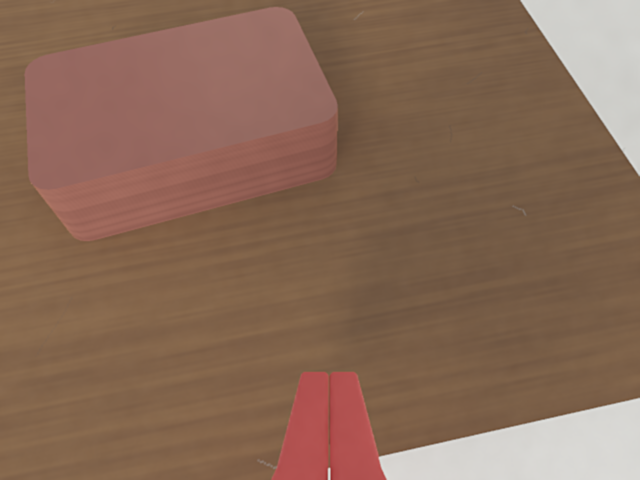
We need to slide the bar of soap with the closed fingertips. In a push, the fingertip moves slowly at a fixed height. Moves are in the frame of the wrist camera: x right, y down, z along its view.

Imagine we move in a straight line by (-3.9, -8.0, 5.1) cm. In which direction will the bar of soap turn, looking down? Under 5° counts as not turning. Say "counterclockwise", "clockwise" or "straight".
counterclockwise

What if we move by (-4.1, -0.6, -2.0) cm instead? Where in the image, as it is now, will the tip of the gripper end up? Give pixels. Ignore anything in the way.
(67, 409)

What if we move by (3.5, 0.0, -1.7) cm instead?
(546, 439)

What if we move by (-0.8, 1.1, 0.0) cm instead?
(289, 463)
